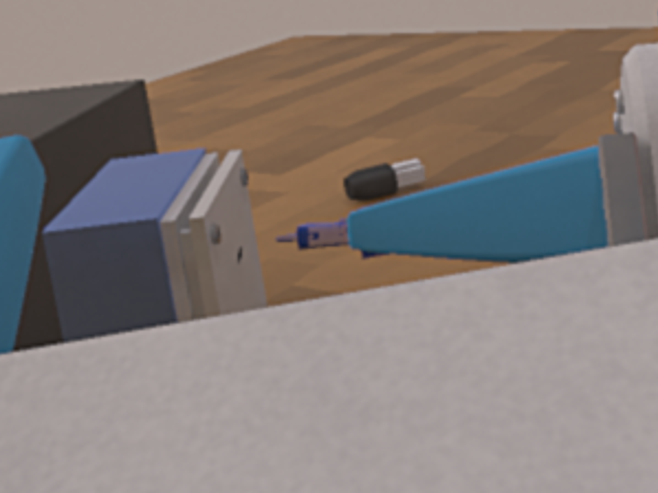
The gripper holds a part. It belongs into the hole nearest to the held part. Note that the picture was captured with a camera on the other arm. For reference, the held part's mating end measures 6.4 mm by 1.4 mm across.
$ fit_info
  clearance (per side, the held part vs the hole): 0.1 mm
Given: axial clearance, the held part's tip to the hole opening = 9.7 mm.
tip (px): (277, 238)
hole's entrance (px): (239, 254)
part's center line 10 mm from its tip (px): (321, 235)
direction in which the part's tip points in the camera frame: [-0.97, 0.10, 0.20]
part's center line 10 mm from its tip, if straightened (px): (321, 233)
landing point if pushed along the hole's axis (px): (234, 244)
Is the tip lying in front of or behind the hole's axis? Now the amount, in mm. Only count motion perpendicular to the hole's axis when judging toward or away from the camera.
Hard to tell from this view: probably between 10 mm in front and 2 mm behind. I'd look again from closer, or from another side.
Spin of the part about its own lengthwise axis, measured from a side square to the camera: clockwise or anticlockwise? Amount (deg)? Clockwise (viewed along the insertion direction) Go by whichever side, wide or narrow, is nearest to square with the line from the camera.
Hard to tell from this view: probably between 22.0 degrees clockwise and 14.0 degrees anticlockwise. I'd look again from closer, or from another side.
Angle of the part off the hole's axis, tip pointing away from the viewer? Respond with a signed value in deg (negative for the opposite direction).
6.1
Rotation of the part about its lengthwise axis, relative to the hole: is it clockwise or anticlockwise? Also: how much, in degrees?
Unclear from this view: probably between 42.0 degrees clockwise and 6.0 degrees clockwise. A closer look or another angle would help.
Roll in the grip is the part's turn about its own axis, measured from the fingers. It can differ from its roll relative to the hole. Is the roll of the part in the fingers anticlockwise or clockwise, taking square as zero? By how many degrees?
Can't tell exactly from this view: somewhere between 5.0 degrees clockwise and 31.0 degrees anticlockwise. A closer look or another angle would help.
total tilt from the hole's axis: 6.5 degrees
